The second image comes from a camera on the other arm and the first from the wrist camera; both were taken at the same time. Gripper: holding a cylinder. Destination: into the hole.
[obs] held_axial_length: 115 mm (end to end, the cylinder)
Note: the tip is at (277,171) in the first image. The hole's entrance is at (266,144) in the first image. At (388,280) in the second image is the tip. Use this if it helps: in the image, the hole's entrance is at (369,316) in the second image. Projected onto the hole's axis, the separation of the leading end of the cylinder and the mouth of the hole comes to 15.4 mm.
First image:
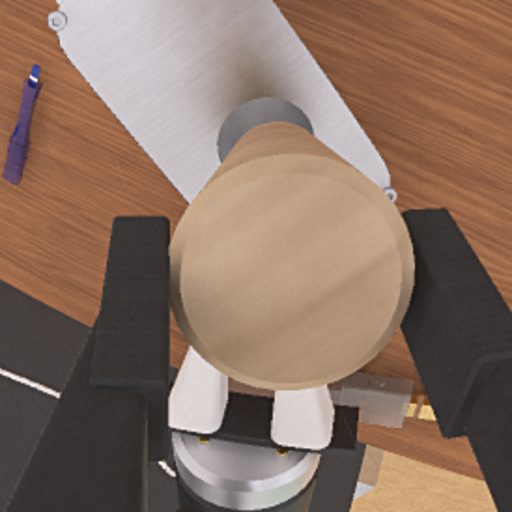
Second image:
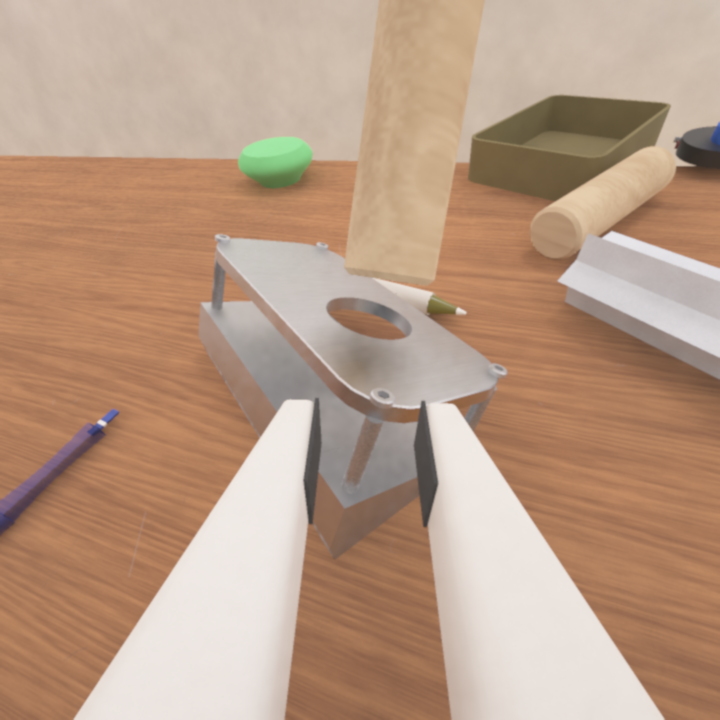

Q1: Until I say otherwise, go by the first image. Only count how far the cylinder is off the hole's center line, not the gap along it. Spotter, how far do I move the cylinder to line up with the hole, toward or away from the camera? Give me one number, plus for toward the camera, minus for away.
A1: +3 mm
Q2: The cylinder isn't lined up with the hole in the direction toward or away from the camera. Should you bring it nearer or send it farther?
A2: Nearer
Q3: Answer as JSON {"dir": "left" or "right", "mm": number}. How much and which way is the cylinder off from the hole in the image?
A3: {"dir": "right", "mm": 1}
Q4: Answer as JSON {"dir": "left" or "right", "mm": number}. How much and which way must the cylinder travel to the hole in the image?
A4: {"dir": "left", "mm": 1}
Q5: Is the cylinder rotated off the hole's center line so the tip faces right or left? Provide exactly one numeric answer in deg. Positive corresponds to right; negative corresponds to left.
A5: +1
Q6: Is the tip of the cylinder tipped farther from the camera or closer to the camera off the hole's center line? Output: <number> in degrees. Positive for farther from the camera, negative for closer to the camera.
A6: +19
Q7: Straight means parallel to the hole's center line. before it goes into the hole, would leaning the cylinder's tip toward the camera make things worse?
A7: no
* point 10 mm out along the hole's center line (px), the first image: (269,156)
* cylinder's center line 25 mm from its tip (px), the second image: (400,200)
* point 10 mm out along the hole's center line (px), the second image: (377,291)
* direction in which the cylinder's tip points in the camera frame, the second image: [-0.14, 0.97, 0.20]
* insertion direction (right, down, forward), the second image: [-0.26, 0.83, 0.49]
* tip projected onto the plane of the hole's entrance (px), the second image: (375,321)
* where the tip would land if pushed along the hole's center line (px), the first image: (272,151)
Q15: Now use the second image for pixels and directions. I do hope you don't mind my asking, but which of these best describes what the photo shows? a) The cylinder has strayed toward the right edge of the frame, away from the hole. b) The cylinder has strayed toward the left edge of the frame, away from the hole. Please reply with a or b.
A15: a
